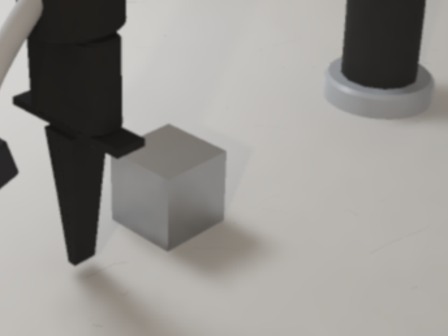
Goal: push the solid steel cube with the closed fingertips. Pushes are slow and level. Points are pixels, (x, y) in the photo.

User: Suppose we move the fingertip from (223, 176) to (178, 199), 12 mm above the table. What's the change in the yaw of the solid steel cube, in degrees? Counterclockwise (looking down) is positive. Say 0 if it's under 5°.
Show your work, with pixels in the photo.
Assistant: In the photo, it goes mostly left.
The center of mass is at (168, 185). Projected to the push's height, it's at (168, 203).
The push's line passes through the center of mass.
Pushing left, through the center of mass, slides it with almost no turn.
Answer: 0
